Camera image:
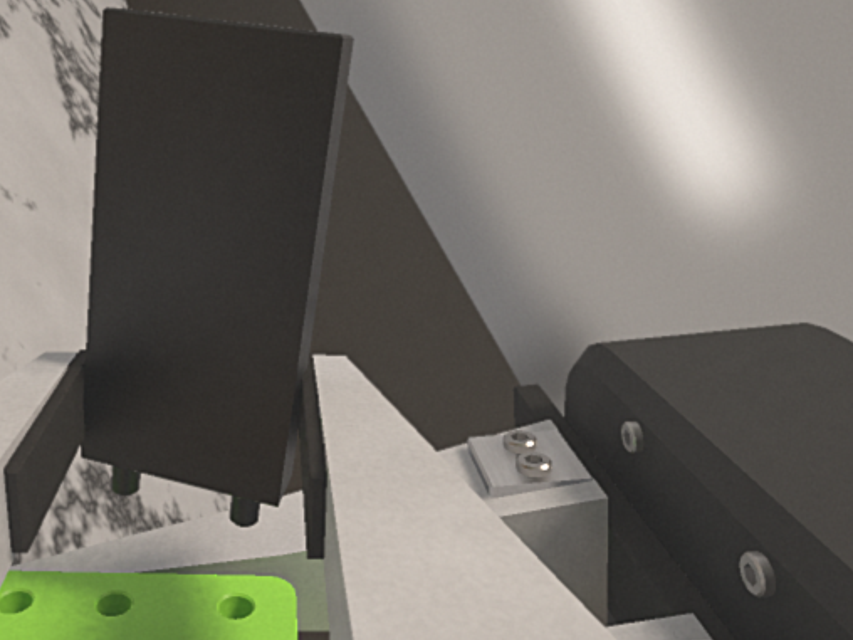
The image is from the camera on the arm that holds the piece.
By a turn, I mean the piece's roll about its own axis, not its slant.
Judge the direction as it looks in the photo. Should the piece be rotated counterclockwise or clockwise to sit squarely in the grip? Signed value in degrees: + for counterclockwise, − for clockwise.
13

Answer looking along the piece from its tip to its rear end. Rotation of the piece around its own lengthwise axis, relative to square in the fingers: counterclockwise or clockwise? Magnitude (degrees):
counterclockwise, 13°

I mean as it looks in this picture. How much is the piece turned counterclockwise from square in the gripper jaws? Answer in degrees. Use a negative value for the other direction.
-13
